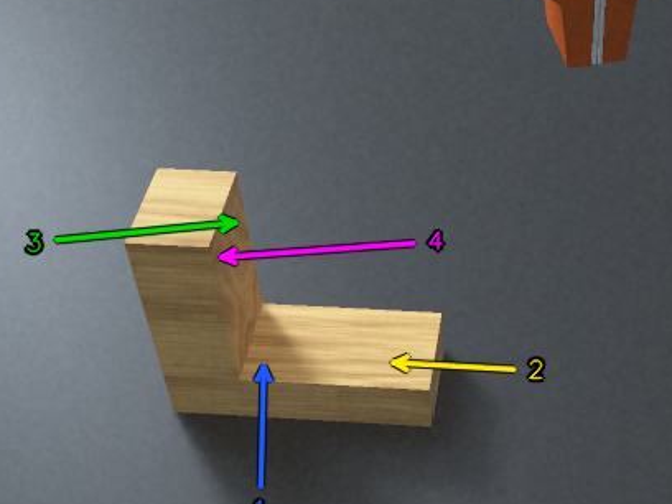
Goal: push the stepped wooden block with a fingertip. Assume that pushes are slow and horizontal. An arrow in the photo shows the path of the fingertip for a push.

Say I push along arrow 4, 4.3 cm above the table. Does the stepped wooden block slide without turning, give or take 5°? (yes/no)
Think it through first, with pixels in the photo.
The push goes from (413, 243) to (221, 257).
In the photo, it goes mostly left.
The center of mass is at (257, 321). Projected to the push's height, it's at (247, 272).
The push's line passes above the center of mass.
Pushing left, above the center of mass, turns it counterclockwise.
Answer: no
